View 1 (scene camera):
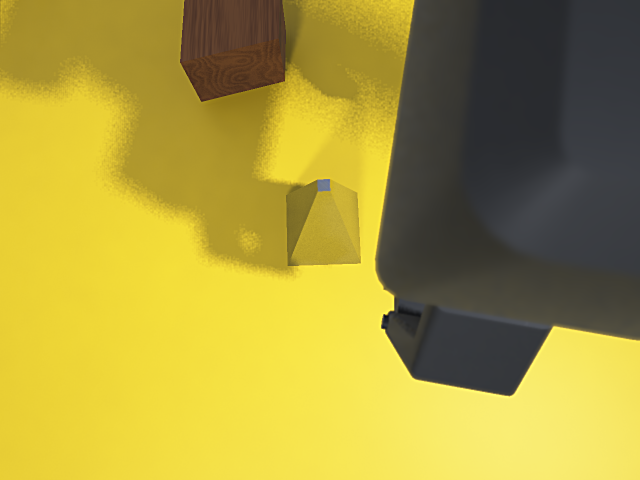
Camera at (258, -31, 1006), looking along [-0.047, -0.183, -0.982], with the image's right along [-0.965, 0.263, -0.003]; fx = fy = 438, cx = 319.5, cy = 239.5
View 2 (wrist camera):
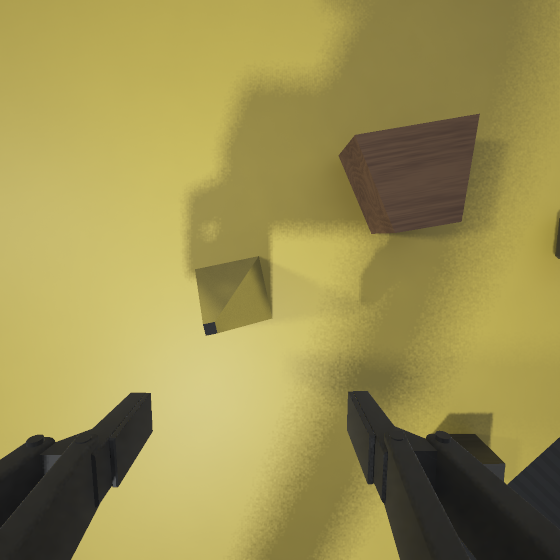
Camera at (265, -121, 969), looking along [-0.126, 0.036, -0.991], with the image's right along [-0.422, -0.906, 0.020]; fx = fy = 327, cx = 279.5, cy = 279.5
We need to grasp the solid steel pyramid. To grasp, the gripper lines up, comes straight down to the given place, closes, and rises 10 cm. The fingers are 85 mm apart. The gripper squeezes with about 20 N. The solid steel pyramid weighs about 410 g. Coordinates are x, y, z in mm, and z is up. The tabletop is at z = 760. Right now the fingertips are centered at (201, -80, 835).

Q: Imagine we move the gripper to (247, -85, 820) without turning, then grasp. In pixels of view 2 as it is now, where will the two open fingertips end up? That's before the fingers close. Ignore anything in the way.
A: (127, 307) and (311, 307)

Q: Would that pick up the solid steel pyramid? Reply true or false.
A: true
